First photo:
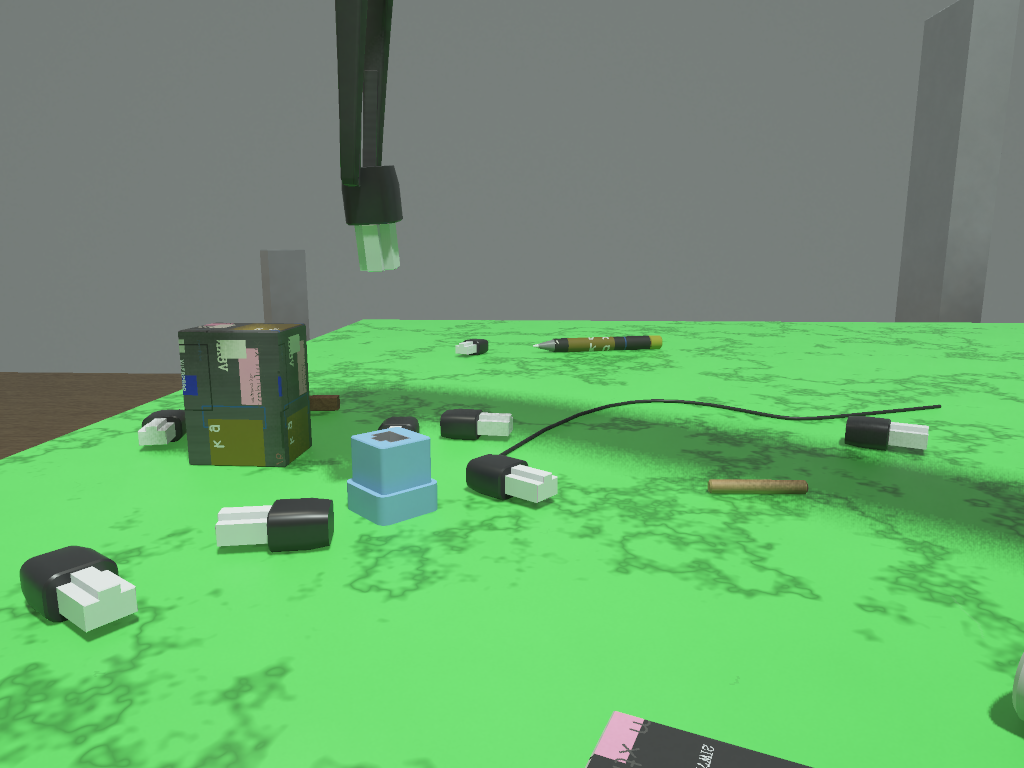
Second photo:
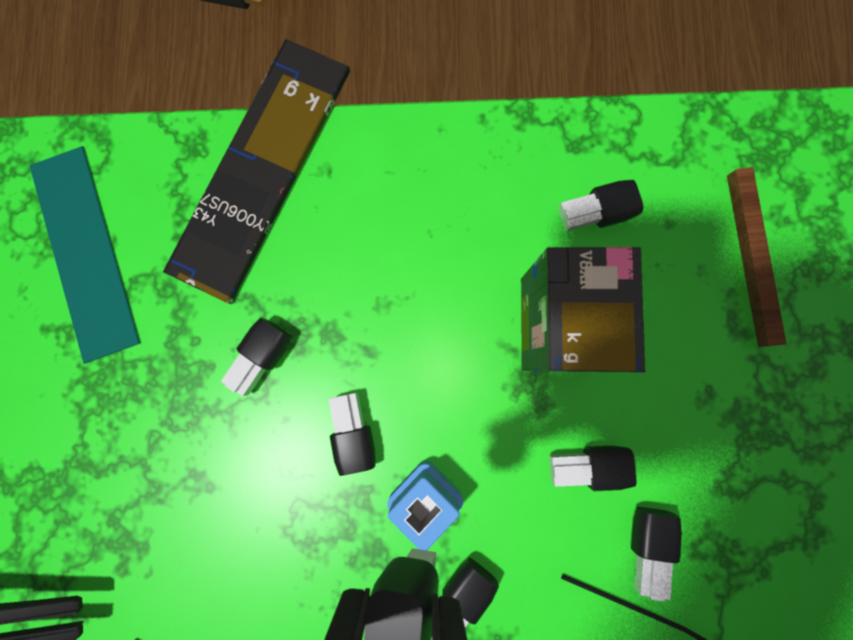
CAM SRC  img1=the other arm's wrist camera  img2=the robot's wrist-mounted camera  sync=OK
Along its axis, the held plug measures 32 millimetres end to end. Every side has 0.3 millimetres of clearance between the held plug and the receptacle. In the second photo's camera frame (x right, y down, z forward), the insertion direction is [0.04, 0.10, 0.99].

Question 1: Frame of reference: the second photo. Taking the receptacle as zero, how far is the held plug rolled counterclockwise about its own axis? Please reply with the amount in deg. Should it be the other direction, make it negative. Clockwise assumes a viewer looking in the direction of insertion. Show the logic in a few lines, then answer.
Across its tip, its midline runs from [406, 570] to [438, 575]
Matched to the receptacle, that would run from [410, 559] to [434, 586]
So it's rolled about 39° counterclockwise
So: 39
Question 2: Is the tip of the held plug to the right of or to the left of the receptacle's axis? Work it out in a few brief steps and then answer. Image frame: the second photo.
Tip at [422, 573], receptacle at [423, 515]
Gap along the axis ≈ 56.6 mm
Pushed straight in, it lands at [429, 509]
Its miss has a component of 5.2 px right
Scale that way ≈ 2.63 px/mm
Offset = 5.2 / 2.63 = 2.0 mm
So: right
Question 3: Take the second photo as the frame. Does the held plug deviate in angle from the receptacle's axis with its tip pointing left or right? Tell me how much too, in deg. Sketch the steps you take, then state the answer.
Tip at [422, 573]
30 mm back along its center line: [395, 627]
If it were straight, that would be at [415, 637]
The difference has a component of 21.2 px left
At about 5.01 px/mm, that's 21.2 / 5.01 = 4.2 mm
Its tail end leans asin(4.2 / 30) = 8° that way, so its tip points right
So: right, 8°
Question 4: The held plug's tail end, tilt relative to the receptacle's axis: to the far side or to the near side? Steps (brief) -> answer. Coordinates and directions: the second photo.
Tip at [422, 573]
30 mm back along its center line: [395, 627]
If it were straight, that would be at [415, 637]
The difference has a component of 5.4 px to the near side
At about 5.3 px/mm, that's 5.4 / 5.3 = 1.0 mm
Its tail end leans asin(1.0 / 30) = 2° that way, so its tip points to the far side
So: near side
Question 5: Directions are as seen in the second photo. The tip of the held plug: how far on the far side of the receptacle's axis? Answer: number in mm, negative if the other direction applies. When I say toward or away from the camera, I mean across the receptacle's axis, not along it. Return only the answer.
-2.3
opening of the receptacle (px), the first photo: [390, 436]
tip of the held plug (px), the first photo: [380, 268]
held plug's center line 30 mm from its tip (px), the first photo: [369, 174]
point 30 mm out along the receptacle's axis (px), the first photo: [387, 349]
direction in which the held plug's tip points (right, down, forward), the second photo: [0.18, 0.15, 0.97]
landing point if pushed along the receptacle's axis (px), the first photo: [386, 434]
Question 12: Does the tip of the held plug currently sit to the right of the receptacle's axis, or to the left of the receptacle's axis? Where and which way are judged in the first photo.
left
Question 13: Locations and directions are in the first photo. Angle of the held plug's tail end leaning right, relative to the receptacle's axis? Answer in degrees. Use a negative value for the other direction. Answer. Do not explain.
-5
